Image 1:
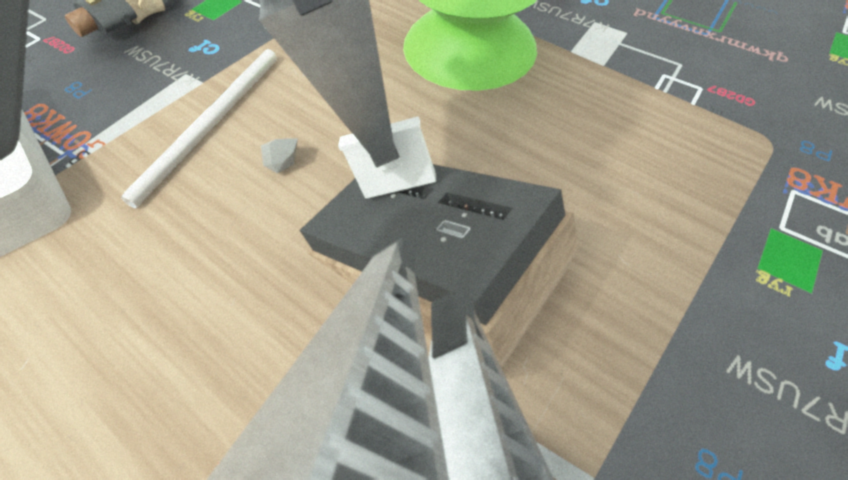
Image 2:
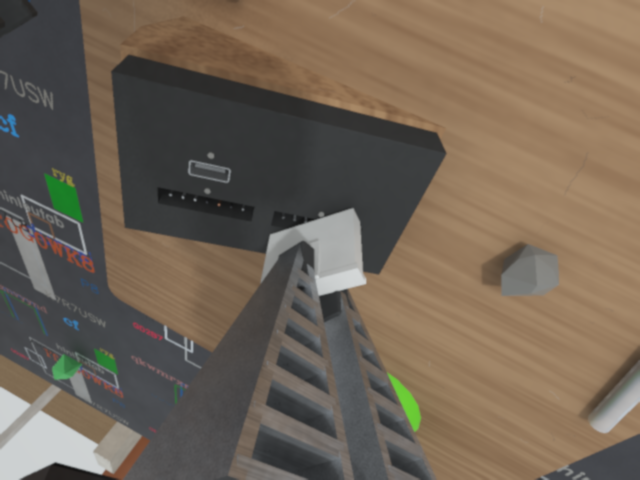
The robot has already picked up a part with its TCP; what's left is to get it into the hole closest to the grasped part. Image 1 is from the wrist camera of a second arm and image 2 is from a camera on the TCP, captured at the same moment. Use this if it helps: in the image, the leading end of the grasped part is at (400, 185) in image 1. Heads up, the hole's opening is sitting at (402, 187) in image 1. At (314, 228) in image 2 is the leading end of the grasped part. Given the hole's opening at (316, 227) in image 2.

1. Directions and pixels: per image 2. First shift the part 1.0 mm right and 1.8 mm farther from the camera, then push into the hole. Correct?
Not yet. Swing the part's rear end 2° right, pivoting on its leading end. Roll it 39° clockwise, as seen from its rear end. Then make that move, and slide it straight in.

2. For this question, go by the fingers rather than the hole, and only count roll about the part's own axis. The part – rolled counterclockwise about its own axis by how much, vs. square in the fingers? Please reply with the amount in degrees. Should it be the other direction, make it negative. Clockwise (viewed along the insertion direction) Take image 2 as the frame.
-15
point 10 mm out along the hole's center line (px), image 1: (394, 169)
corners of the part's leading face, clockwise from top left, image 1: (366, 189), (435, 172), (435, 181), (365, 198)
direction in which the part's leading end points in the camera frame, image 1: [0.28, 0.69, 0.67]
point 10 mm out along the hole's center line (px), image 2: (316, 246)
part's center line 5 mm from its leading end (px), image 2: (313, 237)
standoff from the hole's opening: 2.5 mm
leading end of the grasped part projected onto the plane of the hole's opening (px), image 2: (314, 223)
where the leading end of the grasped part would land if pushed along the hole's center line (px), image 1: (402, 190)

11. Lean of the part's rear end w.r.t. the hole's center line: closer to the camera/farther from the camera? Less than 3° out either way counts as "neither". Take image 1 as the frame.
neither

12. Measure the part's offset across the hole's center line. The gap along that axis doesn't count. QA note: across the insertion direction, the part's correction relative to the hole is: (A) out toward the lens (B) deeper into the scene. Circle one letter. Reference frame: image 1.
B

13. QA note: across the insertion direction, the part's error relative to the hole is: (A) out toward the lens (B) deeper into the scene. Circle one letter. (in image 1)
A
